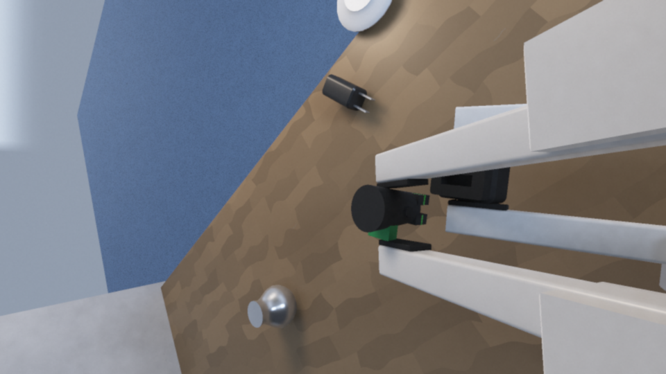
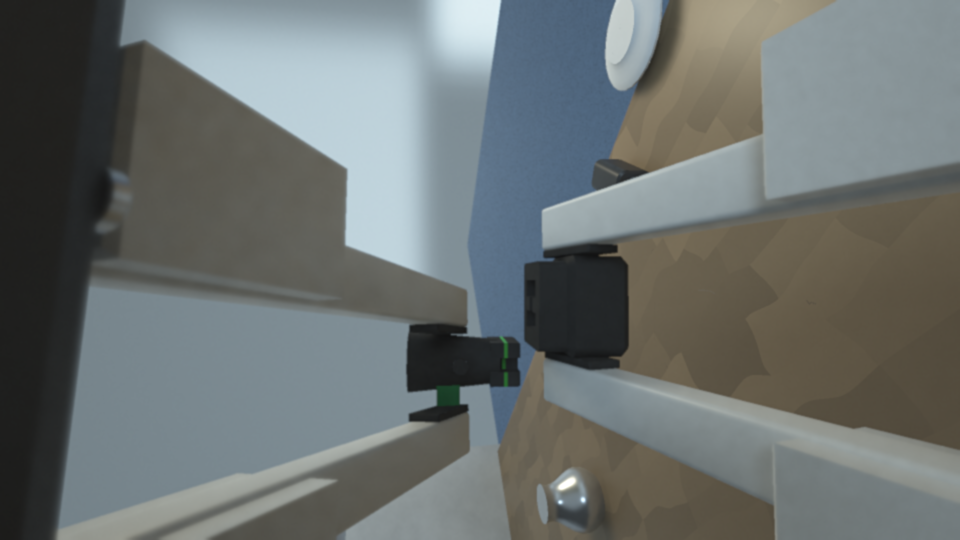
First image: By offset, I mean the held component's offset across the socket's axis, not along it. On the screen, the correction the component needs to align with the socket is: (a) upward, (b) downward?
(a) upward
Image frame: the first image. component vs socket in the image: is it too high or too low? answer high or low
low
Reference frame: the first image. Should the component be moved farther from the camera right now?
No
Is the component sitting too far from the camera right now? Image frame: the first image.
Yes
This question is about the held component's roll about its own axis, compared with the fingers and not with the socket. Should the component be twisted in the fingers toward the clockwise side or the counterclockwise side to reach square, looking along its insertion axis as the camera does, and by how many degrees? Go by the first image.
the counterclockwise side, 10 degrees
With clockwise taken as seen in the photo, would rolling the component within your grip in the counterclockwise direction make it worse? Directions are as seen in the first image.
No
